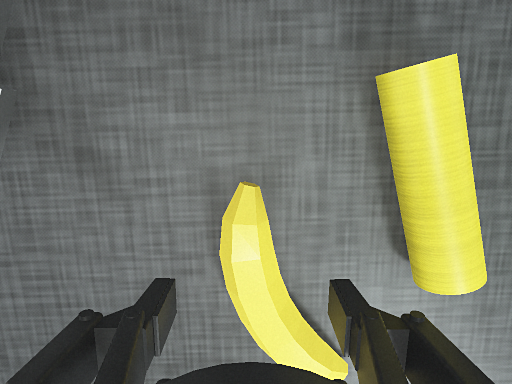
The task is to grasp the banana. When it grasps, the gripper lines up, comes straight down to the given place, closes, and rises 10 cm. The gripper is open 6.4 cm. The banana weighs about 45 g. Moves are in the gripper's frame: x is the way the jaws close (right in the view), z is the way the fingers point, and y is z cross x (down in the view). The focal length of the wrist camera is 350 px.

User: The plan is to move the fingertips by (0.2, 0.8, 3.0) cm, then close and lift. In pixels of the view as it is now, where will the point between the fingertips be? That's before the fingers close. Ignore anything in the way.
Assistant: (255, 279)

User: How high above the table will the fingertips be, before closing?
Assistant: 0.9 cm

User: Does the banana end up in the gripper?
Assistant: Yes.
